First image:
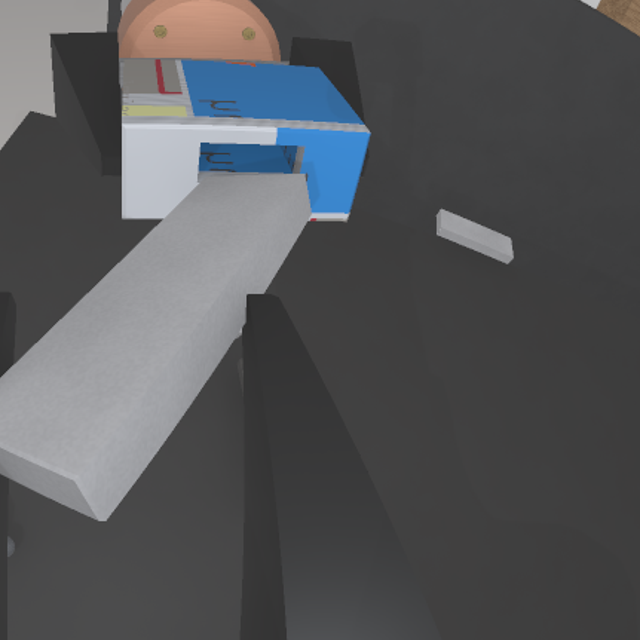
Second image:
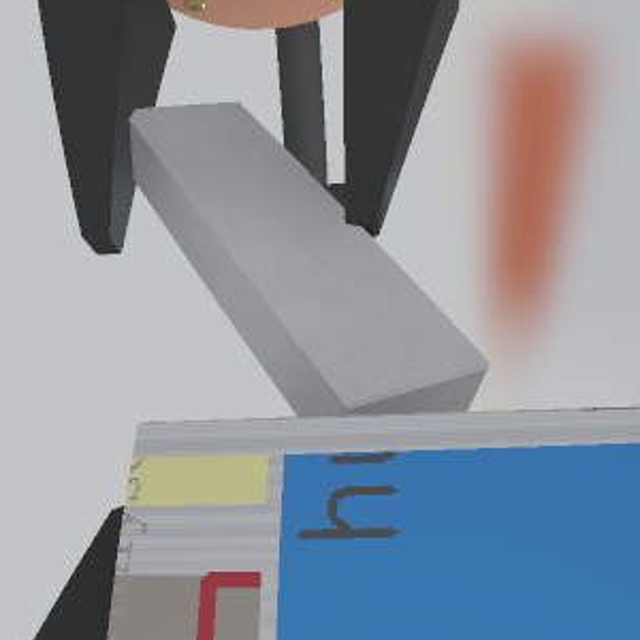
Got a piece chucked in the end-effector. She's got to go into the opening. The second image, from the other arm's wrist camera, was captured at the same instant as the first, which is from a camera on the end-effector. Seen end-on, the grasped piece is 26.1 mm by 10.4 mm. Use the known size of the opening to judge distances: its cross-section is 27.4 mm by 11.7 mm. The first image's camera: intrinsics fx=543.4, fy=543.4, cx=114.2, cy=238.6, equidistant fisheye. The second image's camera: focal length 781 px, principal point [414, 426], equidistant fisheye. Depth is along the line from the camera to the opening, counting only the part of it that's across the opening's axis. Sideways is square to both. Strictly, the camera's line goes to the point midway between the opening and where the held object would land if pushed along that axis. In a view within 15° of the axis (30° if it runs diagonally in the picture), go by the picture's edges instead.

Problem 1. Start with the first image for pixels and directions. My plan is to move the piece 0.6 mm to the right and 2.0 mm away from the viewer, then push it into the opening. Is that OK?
No. That move goes the wrong way. Tilt the piece's tail end 29° to the right and 15° away from the viewer, pivoting on its tip. Roll it 21° clockwise, as seen from its tail end. Shift the piece 0.6 mm to the right and 2.0 mm toward the viewer. Then push it straight in.

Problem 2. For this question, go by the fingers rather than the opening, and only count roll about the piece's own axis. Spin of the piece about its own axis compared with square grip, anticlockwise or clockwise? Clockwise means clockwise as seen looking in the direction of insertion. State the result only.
anticlockwise
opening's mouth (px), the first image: [251, 164]
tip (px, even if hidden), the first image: [258, 193]
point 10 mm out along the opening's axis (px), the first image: [258, 185]
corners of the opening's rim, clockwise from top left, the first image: [200, 142], [305, 146], [297, 184], [197, 182]
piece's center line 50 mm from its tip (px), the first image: [155, 320]
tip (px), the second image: [413, 410]
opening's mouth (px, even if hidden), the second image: [414, 483]
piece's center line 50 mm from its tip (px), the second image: [253, 217]
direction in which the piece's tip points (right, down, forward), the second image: [0.56, 0.69, -0.45]
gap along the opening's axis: 10.5 mm
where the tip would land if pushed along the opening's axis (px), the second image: [416, 476]
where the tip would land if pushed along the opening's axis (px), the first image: [251, 171]
